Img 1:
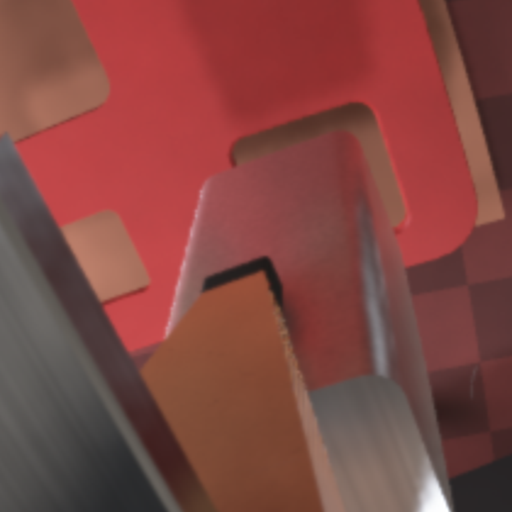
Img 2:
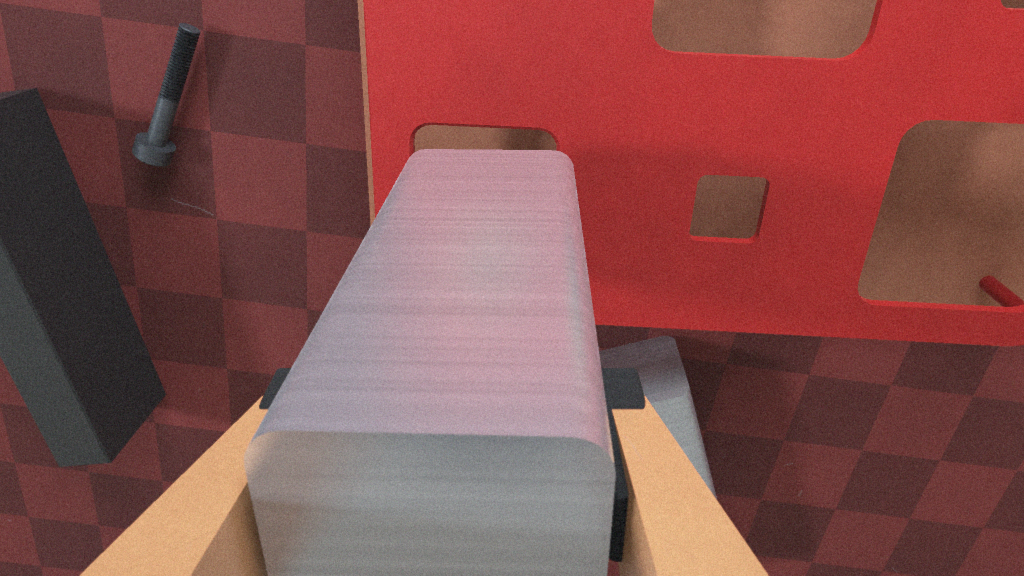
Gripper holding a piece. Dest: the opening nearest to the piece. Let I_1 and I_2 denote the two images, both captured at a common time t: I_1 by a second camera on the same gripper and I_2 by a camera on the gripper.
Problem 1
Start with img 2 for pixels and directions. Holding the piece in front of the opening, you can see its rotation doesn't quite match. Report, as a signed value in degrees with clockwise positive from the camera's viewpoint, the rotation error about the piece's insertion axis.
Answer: -2 degrees

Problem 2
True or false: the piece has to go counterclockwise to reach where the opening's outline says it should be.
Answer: False.

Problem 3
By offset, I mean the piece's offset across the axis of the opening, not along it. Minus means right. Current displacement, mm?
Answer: -3.2 mm

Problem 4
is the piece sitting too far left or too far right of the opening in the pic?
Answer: too far right

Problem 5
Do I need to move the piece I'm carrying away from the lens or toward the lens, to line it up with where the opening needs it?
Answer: I need to move it away from the lens.
